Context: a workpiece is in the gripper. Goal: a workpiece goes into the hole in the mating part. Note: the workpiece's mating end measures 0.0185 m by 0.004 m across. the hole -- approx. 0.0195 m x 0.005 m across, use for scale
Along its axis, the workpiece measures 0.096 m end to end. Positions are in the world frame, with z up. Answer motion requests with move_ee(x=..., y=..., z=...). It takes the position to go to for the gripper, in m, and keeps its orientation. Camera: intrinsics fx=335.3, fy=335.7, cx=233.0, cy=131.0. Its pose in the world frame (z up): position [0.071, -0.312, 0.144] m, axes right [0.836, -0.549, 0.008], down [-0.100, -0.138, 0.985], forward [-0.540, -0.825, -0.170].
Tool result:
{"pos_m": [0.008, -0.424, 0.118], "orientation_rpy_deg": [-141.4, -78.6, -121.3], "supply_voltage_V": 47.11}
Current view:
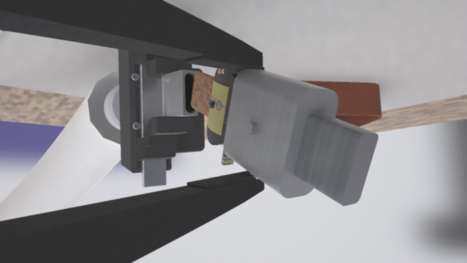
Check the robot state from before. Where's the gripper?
[0.008, -0.424, 0.118]
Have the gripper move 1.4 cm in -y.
move_ee(x=0.008, y=-0.438, z=0.118)
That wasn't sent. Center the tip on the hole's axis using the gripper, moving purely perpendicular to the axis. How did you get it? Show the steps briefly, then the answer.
Now at [0.008, -0.424, 0.118]
Move by [0.001, -0.003, 0.000]
x: 0.008 + 0.001 = 0.009
y: -0.424 - 0.003 = -0.427
z: 0.118 + 0.000 = 0.118
So: move_ee(x=0.009, y=-0.427, z=0.118)
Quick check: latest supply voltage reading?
47.11 V
